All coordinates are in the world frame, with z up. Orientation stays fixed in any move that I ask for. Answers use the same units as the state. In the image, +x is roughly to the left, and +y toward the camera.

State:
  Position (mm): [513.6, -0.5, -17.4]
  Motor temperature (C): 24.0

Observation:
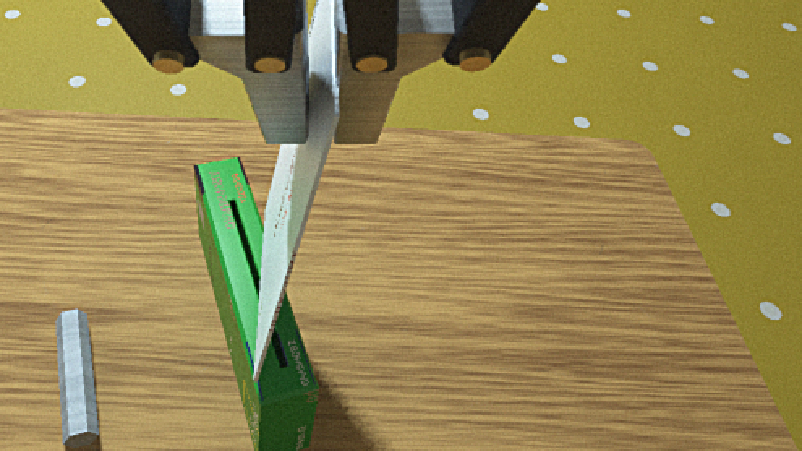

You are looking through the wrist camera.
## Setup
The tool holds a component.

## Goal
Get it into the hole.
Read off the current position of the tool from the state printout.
[513.6, -0.5, -17.4]
